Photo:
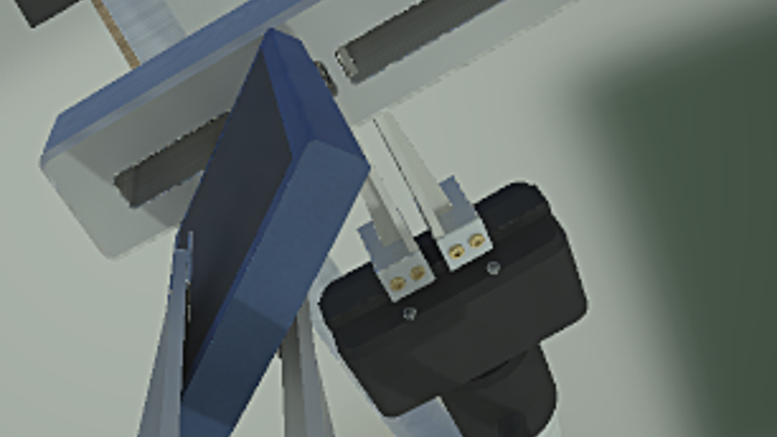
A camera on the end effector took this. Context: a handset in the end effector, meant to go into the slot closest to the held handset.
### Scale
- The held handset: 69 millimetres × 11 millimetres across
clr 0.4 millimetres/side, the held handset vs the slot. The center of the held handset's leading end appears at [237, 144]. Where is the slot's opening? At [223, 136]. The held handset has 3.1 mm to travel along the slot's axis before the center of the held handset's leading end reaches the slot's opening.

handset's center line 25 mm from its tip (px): [239, 171]
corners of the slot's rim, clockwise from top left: [110, 179], [319, 59], [339, 93], [132, 210]
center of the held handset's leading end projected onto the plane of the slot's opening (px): [236, 140]
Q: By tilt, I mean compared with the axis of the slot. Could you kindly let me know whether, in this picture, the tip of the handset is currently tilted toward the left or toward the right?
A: The tip is tilted toward the right.
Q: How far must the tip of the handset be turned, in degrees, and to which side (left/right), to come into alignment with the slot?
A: 2 degrees, left
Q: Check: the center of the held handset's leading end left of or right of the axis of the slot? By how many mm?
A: 3 mm right
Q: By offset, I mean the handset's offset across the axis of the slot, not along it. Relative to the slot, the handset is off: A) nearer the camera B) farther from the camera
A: B
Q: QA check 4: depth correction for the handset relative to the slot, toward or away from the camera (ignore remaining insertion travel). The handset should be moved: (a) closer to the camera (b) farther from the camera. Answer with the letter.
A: a
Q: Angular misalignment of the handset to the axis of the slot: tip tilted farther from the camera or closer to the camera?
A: farther
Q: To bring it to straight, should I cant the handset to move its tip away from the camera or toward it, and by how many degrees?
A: Tip toward the camera, 4°
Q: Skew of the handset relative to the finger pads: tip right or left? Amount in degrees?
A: 1° right
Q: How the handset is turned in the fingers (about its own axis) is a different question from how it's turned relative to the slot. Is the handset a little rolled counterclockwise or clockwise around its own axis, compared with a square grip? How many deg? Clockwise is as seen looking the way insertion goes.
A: 20° clockwise
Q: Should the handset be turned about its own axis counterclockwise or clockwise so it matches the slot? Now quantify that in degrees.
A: 36° clockwise
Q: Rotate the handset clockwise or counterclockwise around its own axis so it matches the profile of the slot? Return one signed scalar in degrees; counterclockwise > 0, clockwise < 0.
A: -36
